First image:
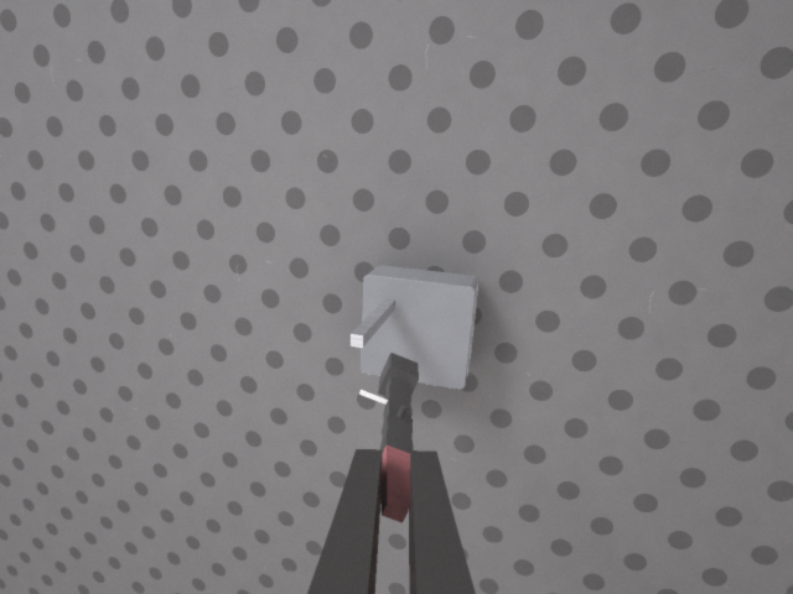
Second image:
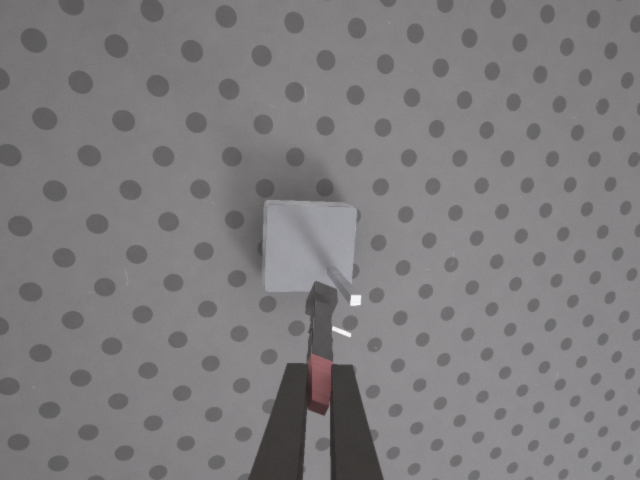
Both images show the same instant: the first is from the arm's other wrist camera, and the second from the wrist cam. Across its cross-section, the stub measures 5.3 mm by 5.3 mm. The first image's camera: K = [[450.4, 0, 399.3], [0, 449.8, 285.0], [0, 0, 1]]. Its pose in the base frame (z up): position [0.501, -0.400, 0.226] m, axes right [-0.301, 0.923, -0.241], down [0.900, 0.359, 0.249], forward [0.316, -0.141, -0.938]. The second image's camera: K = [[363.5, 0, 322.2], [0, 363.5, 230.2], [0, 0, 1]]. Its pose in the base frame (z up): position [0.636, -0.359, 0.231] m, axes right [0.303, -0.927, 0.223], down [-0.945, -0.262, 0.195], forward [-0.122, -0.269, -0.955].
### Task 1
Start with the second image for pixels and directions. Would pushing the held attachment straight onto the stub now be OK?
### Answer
Not yet. Tilt the held attachment's tail end 13° right, pivoting on its leading end. Twist it 19° counterclockwise, as seen from its tail end. Move the held attachment 20 mm right and 7 mm down in the image. Then slide it straight on.
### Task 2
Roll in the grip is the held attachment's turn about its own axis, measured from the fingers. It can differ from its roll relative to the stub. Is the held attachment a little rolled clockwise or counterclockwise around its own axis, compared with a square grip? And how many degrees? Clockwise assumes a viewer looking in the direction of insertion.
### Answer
Clockwise, 21°
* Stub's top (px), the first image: (356,340)
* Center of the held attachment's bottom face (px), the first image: (398,370)
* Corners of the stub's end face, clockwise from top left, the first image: (350,333), (363,335), (362,347), (350,345)
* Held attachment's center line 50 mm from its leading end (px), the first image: (396,444)
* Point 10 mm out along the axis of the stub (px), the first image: (348,350)
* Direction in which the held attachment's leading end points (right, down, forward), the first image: [0.01, -0.23, 0.97]
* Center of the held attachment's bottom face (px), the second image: (321,295)
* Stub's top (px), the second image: (355,300)
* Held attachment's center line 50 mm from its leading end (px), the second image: (319,353)
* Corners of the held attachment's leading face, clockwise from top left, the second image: (315,279), (337,289), (328,309), (305,300)
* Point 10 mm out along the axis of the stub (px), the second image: (362,308)
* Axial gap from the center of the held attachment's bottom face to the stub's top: 7 mm
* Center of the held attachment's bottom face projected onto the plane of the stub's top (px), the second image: (318,289)
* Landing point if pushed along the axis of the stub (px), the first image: (403,362)
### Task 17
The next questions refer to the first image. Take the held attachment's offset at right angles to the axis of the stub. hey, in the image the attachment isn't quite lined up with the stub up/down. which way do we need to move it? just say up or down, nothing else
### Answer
up
